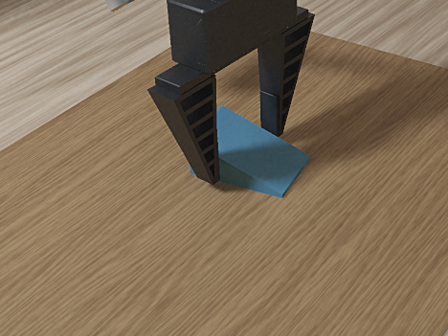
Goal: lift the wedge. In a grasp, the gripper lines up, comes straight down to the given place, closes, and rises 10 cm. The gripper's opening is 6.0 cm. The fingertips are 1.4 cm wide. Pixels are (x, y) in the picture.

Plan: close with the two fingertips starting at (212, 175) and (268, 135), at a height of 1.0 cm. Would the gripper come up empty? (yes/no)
no
